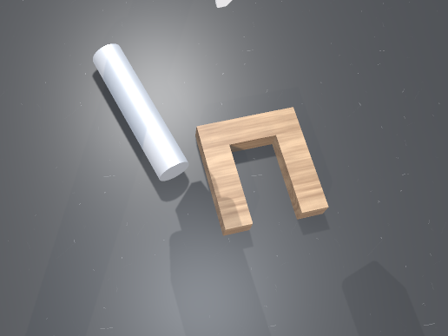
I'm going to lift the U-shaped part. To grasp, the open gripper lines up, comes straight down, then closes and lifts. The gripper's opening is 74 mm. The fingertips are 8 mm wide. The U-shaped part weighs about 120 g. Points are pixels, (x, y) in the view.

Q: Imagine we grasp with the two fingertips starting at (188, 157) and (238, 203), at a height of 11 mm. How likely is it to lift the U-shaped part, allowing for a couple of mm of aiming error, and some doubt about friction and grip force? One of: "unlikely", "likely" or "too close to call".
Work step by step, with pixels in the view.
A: Way in: a finger hits the U-shaped part at (240, 205).
Answer: unlikely
